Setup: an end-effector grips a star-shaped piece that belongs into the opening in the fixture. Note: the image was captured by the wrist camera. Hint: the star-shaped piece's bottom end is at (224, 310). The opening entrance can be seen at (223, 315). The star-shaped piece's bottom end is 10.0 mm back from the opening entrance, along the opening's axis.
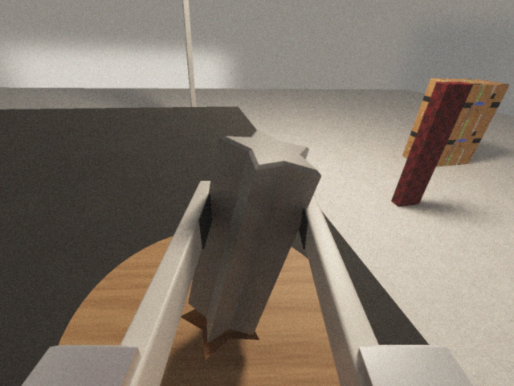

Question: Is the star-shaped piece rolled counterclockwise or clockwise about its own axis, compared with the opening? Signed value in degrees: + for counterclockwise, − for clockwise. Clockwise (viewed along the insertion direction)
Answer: -4
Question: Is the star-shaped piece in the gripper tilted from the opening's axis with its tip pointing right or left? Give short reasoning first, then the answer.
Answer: Tip at (224, 310)
50 mm back along its center line: (242, 251)
If it were straight, that would be at (222, 249)
The difference has a component of 19.6 px right
At about 1.98 px/mm, that's 19.6 / 1.98 = 9.9 mm
Its rear end leans asin(9.9 / 50) = 11° that way, so its tip points left
Final answer: left
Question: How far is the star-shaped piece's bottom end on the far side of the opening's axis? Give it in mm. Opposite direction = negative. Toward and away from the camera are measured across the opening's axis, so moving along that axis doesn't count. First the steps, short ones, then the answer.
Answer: Tip at (224, 310), opening at (223, 315)
Gap along the axis ≈ 10.0 mm
Pushed straight in, it lands at (224, 320)
Its miss has a component of 4.7 px closer to the camera
Scale that way ≈ 1.49 px/mm
Offset = 4.7 / 1.49 = 3.2 mm
Final answer: -3.2
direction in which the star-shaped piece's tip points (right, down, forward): [-0.25, 0.83, 0.49]
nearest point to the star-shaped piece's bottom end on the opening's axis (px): (223, 305)
